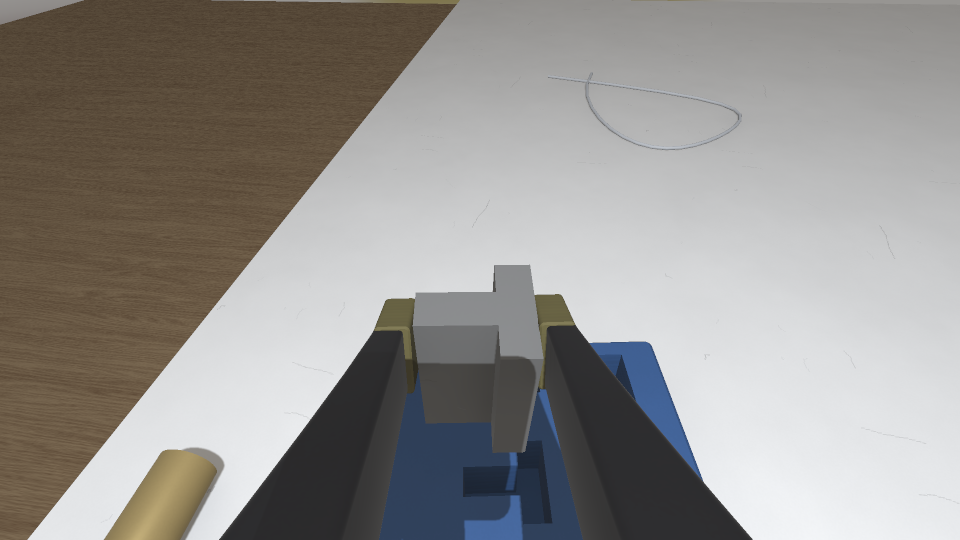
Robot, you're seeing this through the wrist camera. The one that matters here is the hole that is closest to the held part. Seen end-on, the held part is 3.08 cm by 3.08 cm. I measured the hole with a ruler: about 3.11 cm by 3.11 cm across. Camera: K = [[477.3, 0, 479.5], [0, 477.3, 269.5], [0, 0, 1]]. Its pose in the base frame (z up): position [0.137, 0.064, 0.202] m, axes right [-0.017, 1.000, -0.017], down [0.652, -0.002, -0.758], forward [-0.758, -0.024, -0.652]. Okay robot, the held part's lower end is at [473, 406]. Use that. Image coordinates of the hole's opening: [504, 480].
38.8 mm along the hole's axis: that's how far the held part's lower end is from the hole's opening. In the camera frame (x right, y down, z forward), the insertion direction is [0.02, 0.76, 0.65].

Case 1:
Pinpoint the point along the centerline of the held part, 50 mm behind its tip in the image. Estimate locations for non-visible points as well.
[475, 308]

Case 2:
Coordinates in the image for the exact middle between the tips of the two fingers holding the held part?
[474, 327]

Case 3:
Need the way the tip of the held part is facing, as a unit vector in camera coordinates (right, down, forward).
[-0.02, 0.70, 0.71]

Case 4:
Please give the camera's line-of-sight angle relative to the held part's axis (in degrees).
28.5°

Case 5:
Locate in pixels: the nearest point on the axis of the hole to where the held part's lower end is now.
[506, 423]

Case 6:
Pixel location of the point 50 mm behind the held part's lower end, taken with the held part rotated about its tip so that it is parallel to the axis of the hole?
[468, 296]

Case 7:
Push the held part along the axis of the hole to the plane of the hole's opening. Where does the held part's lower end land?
[476, 465]

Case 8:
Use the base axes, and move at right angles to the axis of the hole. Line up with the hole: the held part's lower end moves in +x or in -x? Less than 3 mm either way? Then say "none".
+x

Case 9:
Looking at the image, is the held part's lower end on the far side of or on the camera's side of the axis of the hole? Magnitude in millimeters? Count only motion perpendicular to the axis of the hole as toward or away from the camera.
far side, 6 mm

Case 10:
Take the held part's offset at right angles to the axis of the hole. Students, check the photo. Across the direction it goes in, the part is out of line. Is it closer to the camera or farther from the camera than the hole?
Farther

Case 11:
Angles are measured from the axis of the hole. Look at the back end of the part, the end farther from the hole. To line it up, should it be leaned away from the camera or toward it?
Away

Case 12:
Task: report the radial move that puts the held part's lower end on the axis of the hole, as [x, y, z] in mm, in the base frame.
[5.8, 10.7, 0.0]

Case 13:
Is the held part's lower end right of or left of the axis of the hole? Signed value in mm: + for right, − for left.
-11

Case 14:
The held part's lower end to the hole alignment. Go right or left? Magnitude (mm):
right, 11 mm

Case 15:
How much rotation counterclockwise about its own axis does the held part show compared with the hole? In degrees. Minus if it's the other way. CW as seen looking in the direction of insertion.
+0.3

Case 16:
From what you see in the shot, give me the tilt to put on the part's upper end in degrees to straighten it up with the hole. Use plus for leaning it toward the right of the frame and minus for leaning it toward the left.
-2.1°

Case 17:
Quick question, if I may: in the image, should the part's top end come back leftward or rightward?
It should come back 2.1° leftward.

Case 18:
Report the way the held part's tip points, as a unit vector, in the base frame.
[-0.08, -0.04, -1.00]
